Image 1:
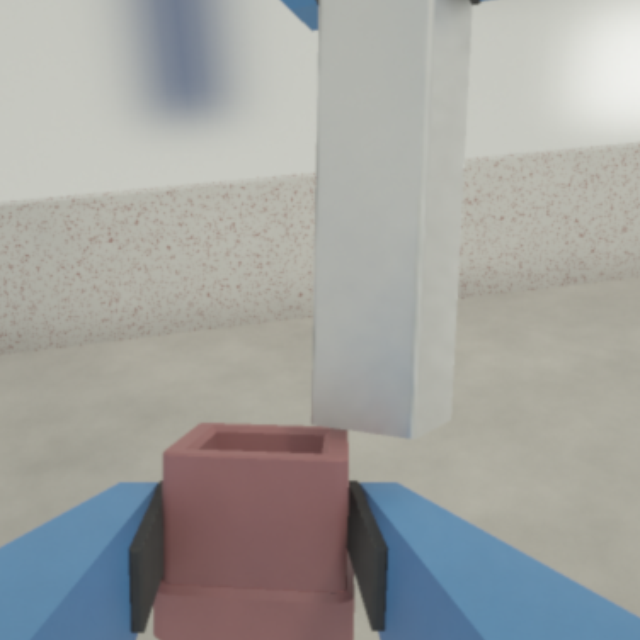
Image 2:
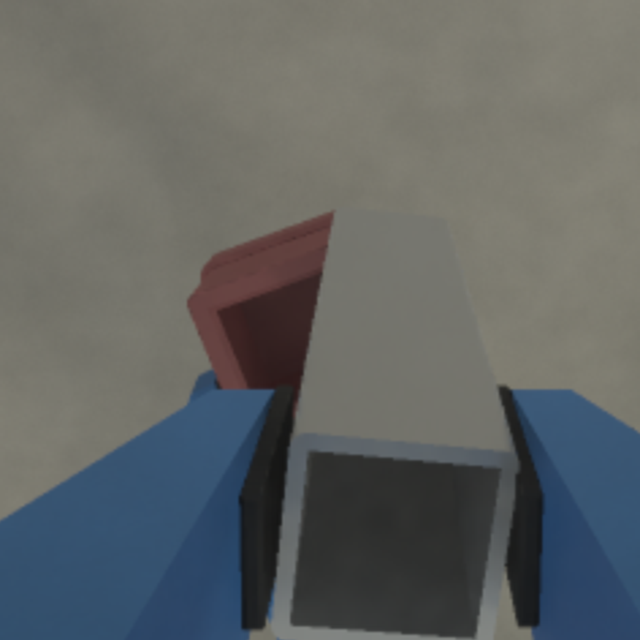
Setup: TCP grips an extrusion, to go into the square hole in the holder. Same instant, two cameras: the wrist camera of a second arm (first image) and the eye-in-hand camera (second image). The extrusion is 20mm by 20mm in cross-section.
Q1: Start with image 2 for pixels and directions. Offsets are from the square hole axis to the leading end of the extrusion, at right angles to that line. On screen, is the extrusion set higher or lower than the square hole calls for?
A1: higher
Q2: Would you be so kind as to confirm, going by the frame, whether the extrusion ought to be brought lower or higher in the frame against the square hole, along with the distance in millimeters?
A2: Lower, 14.3 mm
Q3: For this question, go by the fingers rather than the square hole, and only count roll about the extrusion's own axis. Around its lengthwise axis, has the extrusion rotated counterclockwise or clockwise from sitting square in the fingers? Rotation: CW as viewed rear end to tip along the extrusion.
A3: clockwise
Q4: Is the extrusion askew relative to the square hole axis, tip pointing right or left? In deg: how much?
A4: left, 0.9°
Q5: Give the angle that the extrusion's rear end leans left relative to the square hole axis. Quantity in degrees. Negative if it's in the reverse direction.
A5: -0.9
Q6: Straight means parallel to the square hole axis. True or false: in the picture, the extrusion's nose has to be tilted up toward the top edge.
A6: False
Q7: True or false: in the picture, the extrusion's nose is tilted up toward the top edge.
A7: True
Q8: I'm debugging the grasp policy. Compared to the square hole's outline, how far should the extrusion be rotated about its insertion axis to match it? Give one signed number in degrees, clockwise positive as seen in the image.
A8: -26.8°
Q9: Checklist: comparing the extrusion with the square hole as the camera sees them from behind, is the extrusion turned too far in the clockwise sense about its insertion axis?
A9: Yes
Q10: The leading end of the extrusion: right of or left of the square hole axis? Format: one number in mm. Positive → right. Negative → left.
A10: +17.0
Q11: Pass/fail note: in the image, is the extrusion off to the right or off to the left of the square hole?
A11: Off to the right
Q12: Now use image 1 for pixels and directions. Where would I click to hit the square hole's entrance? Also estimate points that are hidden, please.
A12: (264, 438)
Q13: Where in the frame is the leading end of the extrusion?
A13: (382, 421)
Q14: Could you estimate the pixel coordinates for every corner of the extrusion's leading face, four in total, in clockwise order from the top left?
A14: (307, 424), (356, 406), (453, 418), (414, 439)
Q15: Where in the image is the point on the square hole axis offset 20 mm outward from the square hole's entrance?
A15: (265, 323)
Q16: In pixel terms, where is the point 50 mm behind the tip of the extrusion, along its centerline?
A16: (392, 136)
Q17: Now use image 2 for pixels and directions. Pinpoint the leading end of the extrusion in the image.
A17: (386, 268)
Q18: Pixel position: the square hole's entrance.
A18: (291, 345)
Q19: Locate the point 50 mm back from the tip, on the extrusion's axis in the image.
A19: (389, 368)
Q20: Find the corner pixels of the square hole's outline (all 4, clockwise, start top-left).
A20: (215, 312), (325, 272), (366, 378), (258, 416)
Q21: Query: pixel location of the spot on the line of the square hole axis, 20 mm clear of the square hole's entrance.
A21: (279, 380)
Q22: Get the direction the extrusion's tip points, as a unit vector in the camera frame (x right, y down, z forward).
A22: [-0.07, -0.23, 0.97]
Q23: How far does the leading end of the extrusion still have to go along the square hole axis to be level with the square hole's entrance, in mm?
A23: 2.4 mm
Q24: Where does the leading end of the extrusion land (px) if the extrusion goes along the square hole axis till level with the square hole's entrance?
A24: (386, 265)
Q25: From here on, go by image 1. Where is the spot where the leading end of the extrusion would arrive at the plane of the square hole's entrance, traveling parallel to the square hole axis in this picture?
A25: (382, 434)
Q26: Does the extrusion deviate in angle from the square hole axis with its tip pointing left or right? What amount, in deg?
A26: right, 0.1°
